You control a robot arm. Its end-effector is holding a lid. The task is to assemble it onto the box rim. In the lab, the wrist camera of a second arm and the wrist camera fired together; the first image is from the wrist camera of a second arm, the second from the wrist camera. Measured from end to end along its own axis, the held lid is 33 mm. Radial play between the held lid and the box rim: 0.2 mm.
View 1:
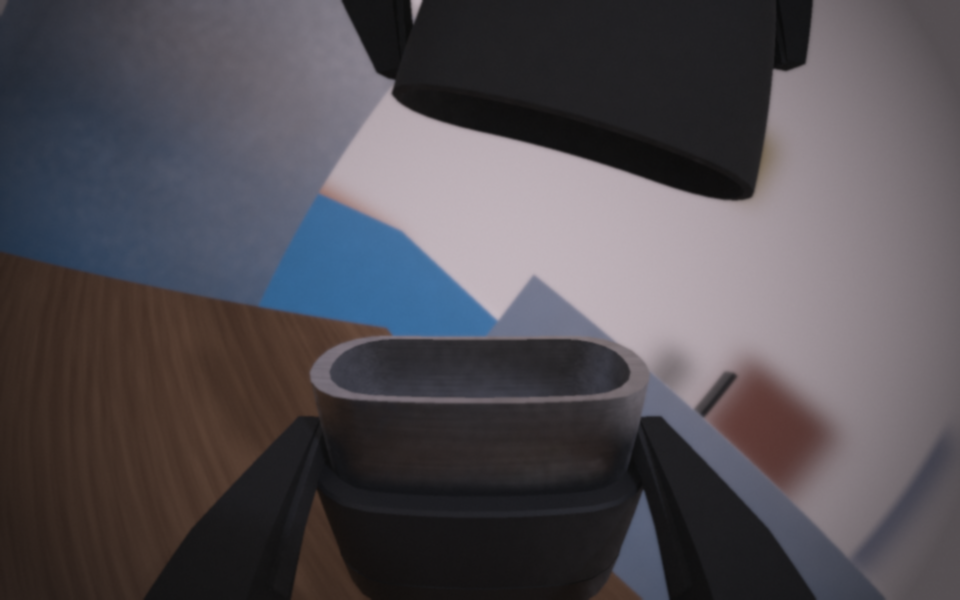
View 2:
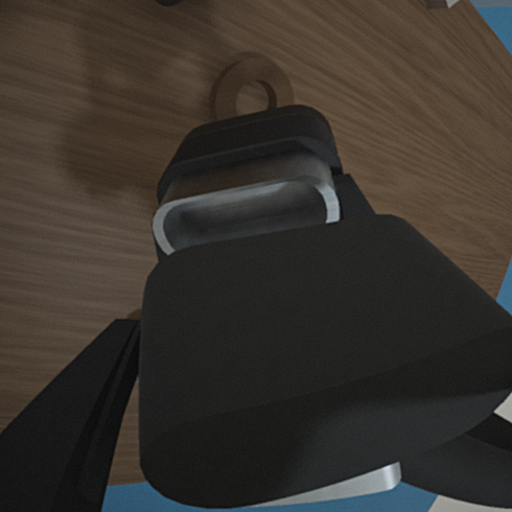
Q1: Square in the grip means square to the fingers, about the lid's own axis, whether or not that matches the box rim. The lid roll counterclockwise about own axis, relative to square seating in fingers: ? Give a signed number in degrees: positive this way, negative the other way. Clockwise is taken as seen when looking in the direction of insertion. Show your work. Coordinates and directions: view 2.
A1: Across its leading end, its midline runs from (147, 311) to (418, 257)
Square in the fingers, that would run from (146, 309) to (418, 259)
So it's rolled about 1° counterclockwise
So: 1
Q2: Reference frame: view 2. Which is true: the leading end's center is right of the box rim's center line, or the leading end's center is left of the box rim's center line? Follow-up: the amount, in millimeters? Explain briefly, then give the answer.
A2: Leading end at (291, 286), box rim at (242, 223)
Gap along the axis ≈ 31.6 mm
Pushed straight on, it lands at (288, 199)
Its miss has a component of 44.3 px right
Scale that way ≈ 3.96 px/mm
Offset = 44.3 / 3.96 = 11.2 mm
So: 11.2 mm right
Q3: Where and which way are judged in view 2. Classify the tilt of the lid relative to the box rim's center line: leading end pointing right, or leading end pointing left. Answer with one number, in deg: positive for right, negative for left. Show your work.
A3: Leading end at (291, 286)
30 mm back along its center line: (354, 416)
If it were straight, that would be at (299, 436)
The difference has a component of 52.1 px right
At about 7.74 px/mm, that's 52.1 / 7.74 = 6.7 mm
Its rear end leans asin(6.7 / 30) = 13° that way, so its leading end points left
So: -13
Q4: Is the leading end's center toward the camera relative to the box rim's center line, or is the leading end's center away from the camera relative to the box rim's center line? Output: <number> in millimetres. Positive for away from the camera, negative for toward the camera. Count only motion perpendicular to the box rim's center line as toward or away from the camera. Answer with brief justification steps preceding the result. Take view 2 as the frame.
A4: View 2: leading end at (291, 286), box rim at (242, 223)
View 1: leading end at (574, 140), box rim at (480, 364)
Let g be the gap along the axis, d the offset away from view 2's camera, and s the offset to the right in view 2
s ≈ 11.2 mm
In view 2 it looks 10.0 mm out along the axis: 0.55 g + 0.83 d - 0.08 s = 10.0
In view 1 it looks 29.9 mm out along the axis: 0.89 g - 0.43 d - 0.14 s = 29.9
Solving: g = 31.6 mm, d = -7.8 mm
So: -7.8
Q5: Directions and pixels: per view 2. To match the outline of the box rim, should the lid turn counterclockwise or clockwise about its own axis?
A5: Counterclockwise
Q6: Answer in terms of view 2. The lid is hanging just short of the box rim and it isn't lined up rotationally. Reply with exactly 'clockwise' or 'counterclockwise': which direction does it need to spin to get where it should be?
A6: counterclockwise
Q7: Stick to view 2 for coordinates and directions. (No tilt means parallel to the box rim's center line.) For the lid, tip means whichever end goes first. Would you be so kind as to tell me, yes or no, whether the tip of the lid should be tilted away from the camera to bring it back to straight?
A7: No
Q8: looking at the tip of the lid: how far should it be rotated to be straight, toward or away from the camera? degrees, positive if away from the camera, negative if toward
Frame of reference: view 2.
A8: -7°
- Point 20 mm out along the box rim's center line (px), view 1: (480, 223)
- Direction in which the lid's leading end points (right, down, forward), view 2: [-0.34, -0.39, 0.86]
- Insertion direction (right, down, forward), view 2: [-0.11, -0.49, 0.86]
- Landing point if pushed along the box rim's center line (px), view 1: (564, 351)
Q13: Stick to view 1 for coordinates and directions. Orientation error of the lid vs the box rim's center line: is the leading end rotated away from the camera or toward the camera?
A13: Toward
